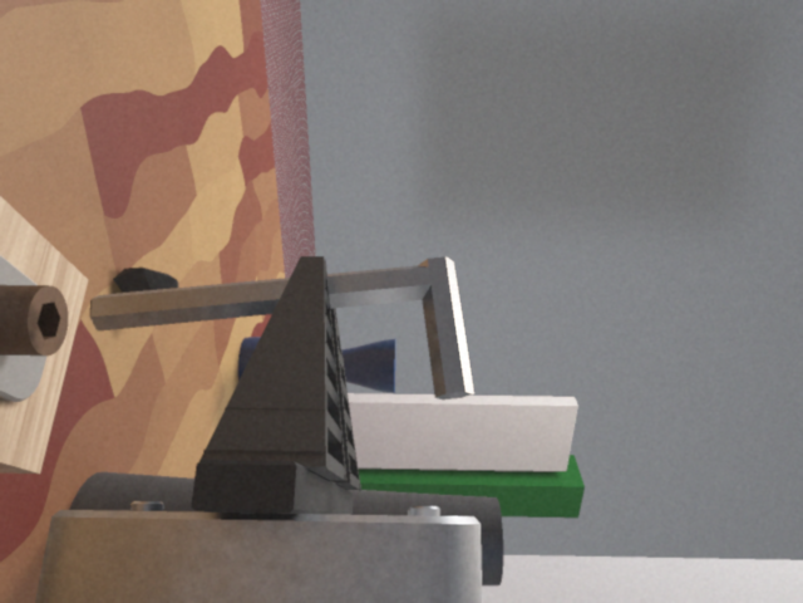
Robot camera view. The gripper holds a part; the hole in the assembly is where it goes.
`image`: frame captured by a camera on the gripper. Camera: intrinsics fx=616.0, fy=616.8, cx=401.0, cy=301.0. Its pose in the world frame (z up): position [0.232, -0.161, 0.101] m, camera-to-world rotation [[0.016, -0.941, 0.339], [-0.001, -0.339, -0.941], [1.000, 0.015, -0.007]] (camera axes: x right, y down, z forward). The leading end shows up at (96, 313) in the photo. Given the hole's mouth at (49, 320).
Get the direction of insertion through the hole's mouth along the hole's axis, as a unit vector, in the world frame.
[0.00, 0.00, -1.00]

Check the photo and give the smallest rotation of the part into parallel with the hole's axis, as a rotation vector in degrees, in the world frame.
[-2, -7, 0]

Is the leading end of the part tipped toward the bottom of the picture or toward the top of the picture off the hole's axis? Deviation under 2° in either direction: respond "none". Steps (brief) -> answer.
Leading end at (96, 313)
50 mm back along its center line: (338, 290)
If it were straight, that would be at (338, 316)
The difference has a component of 27.2 px toward the top of the picture
At about 4.79 px/mm, that's 27.2 / 4.79 = 5.7 mm
Its tail end leans asin(5.7 / 50) = 7° that way, so its leading end points toward the bottom of the picture
Answer: Down

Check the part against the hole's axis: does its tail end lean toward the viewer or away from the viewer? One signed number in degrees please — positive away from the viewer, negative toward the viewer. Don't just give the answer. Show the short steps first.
If it were straight, the part would be seen about 63° from end-on
It's seen about 68° from end-on
Its tail end leans 68 - 63 = 5° away from the viewer, so its leading end points toward the viewer
Answer: 5

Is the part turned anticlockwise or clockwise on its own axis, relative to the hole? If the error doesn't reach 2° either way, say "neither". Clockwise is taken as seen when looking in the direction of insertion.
Anticlockwise

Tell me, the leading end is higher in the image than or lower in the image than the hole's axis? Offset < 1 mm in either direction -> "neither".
Higher

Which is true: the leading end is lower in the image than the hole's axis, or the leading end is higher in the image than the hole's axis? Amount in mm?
Higher, 1.7 mm

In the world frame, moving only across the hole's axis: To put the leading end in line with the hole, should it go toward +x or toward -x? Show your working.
Move toward the bottom of the picture ≈ 1.7 mm, along [-0.95, -0.31, 0.00]
Move away from the viewer ≈ 0.8 mm, along [0.31, -0.95, 0.00]
x: 1.7 × -0.95 + 0.8 × 0.31 = -1.4 mm
Answer: -x

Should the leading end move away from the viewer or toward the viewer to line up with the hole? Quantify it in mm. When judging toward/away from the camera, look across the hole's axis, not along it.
Away, 0.8 mm
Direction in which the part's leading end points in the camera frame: [-0.99, 0.10, -0.07]
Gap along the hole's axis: 10.1 mm
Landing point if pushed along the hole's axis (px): (47, 312)
